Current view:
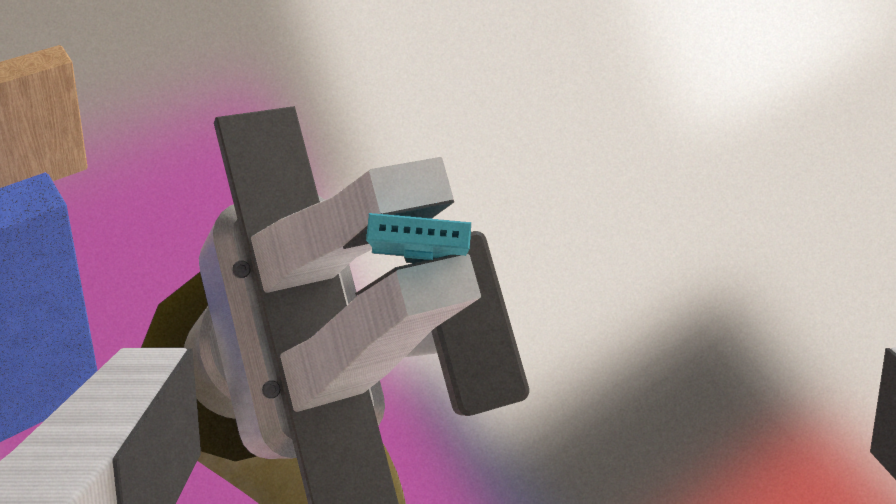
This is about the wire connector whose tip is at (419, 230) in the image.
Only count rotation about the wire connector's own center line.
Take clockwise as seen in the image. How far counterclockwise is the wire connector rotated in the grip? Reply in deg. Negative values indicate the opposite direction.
-20
